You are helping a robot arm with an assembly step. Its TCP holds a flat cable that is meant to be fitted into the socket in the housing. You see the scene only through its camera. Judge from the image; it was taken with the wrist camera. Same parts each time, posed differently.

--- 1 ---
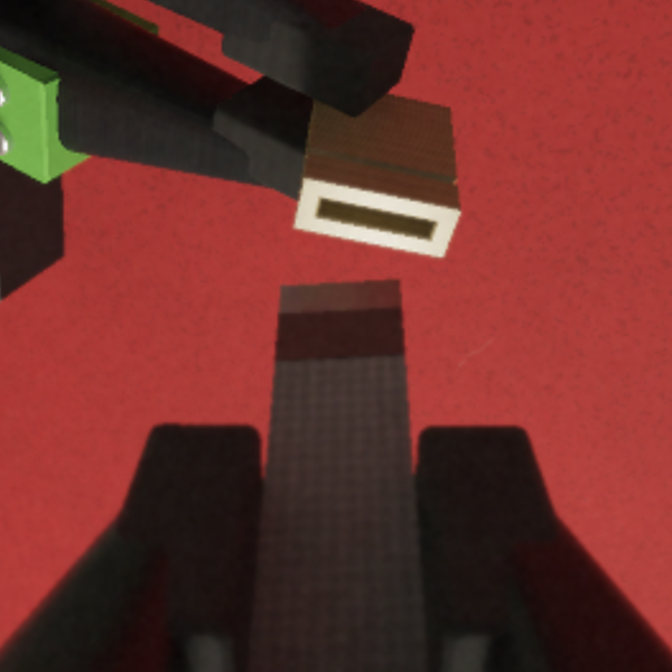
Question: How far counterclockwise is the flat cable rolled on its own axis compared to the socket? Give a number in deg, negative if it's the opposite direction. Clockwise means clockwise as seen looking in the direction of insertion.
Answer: 17
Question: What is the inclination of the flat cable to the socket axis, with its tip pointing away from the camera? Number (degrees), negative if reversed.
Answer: -1
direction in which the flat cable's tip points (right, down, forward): [-0.01, -0.70, 0.72]
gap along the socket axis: 1.27 cm

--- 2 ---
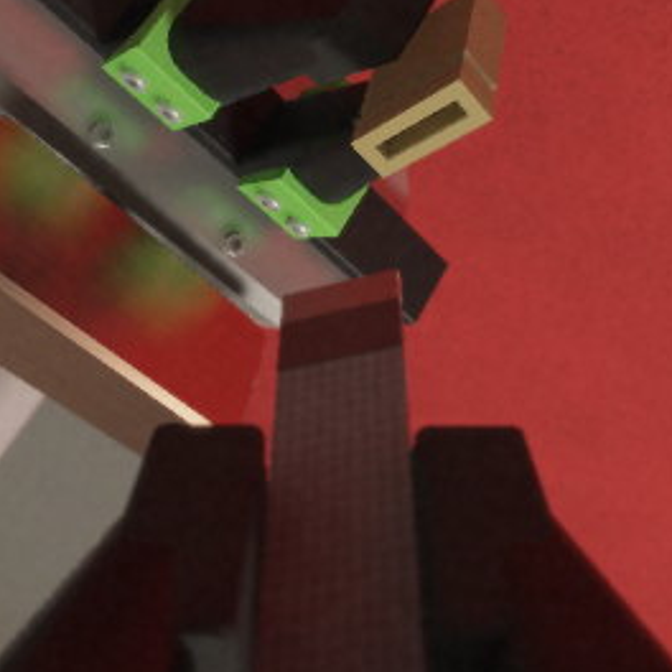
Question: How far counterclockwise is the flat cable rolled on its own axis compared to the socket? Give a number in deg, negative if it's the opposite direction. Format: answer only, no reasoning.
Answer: -24
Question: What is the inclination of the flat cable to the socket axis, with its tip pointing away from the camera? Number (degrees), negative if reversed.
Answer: 9
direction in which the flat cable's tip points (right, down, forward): [-0.01, -0.70, 0.72]
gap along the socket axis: 3.00 cm

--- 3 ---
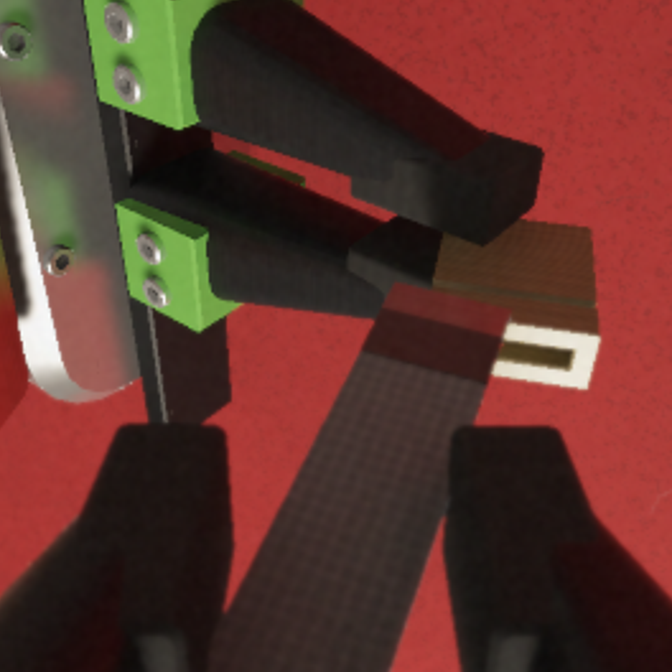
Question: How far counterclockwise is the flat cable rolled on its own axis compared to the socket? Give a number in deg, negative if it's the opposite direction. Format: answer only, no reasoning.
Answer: 0
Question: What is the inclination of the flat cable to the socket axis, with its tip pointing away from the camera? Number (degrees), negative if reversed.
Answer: -8
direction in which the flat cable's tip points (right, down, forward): [0.35, -0.64, 0.69]
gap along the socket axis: 0.17 cm

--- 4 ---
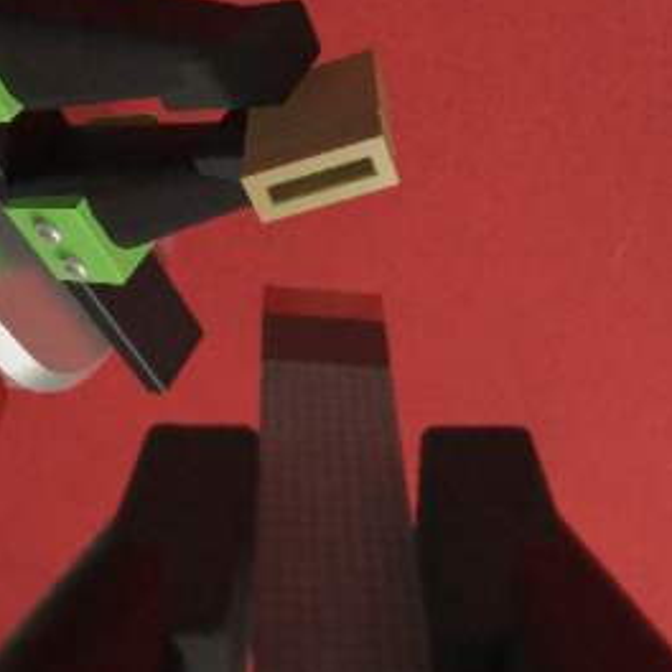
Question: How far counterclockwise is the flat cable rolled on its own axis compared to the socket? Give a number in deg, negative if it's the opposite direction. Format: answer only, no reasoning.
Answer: -27
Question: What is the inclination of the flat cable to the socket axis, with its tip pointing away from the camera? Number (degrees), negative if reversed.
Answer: 1
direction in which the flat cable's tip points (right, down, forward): [-0.07, -0.66, 0.75]
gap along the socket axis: 2.01 cm

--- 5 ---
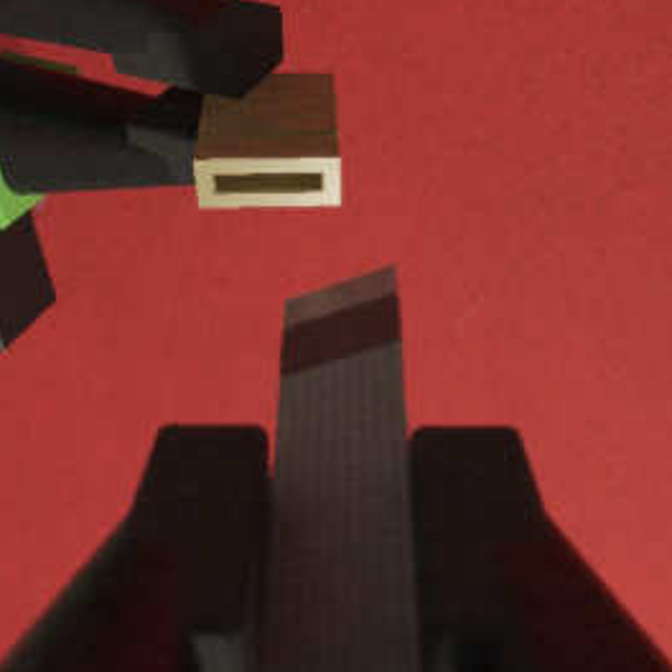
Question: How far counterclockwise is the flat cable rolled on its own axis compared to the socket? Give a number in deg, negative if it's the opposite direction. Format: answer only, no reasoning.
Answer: 25
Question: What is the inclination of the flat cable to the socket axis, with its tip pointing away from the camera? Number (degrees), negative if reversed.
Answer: -2
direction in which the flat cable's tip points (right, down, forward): [-0.01, -0.70, 0.72]
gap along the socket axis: 2.29 cm

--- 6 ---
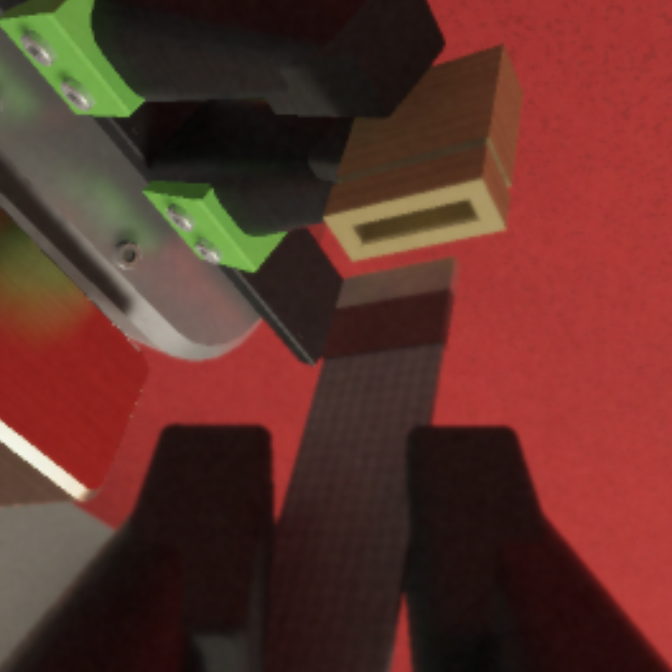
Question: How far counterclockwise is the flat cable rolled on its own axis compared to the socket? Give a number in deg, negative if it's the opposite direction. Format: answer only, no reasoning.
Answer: 0
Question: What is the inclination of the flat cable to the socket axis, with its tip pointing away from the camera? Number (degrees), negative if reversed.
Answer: 0
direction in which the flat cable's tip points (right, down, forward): [0.20, -0.76, 0.62]
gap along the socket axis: 0.66 cm

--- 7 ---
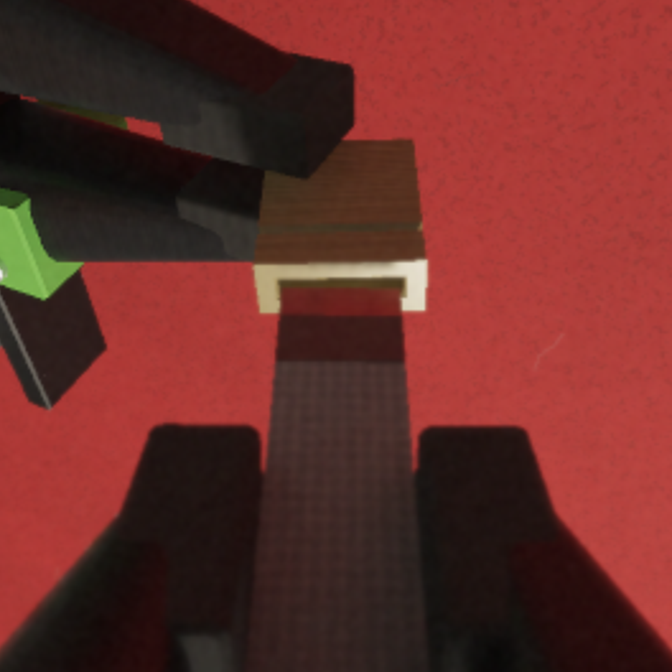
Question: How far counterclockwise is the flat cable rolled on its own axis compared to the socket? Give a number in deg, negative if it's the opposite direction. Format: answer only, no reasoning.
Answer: -2
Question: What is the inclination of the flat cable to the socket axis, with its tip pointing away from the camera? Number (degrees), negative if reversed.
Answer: 2
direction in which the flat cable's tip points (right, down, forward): [-0.01, -0.67, 0.74]
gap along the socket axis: 0.25 cm

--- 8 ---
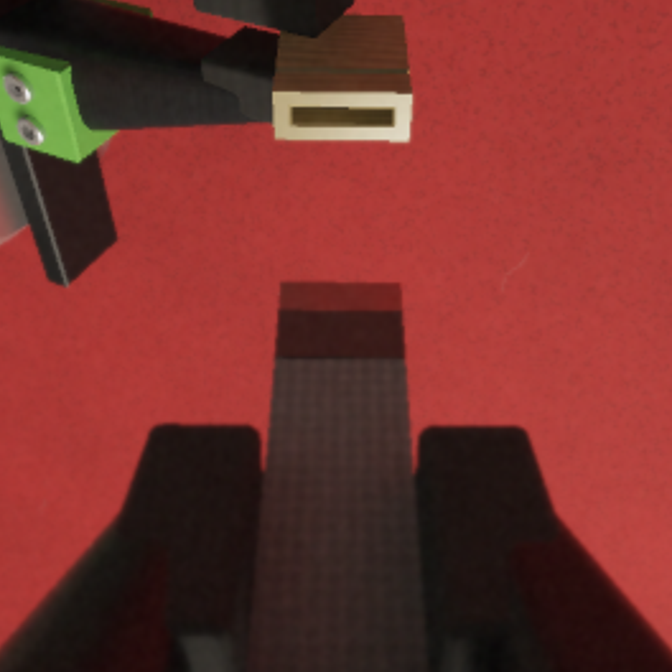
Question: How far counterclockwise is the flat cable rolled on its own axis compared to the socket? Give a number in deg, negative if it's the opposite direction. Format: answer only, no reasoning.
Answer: 0
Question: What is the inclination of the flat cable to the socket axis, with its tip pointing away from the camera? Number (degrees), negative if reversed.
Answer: 0
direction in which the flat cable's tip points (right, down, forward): [-0.01, -0.70, 0.72]
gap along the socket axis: 3.20 cm
